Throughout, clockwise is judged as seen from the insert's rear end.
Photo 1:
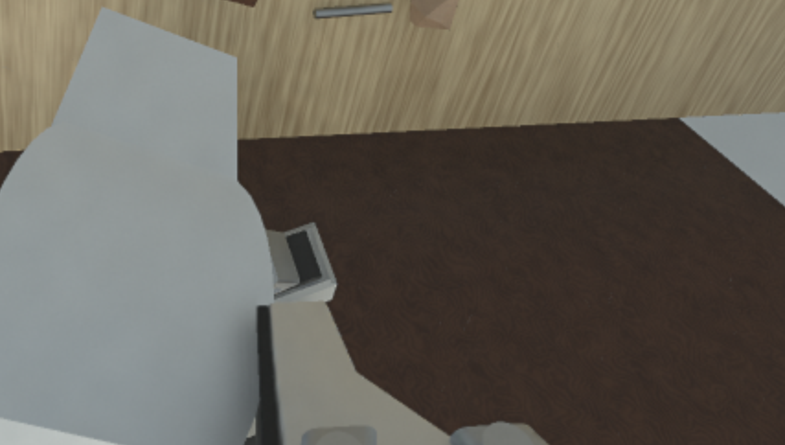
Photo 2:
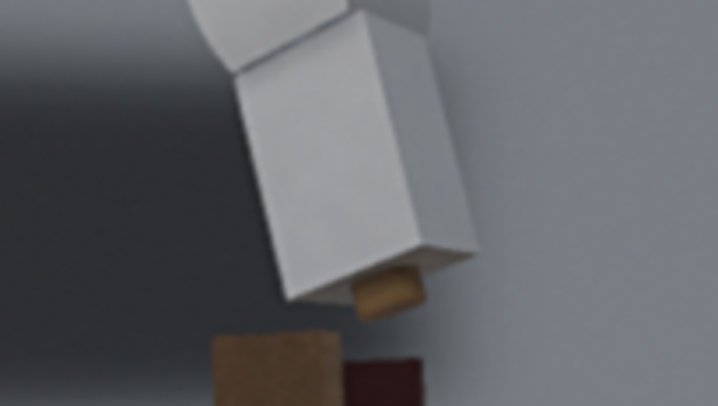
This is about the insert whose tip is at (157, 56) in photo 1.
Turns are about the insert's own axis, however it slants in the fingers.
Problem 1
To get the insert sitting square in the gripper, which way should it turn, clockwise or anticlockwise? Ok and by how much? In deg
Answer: anticlockwise, 23.9°
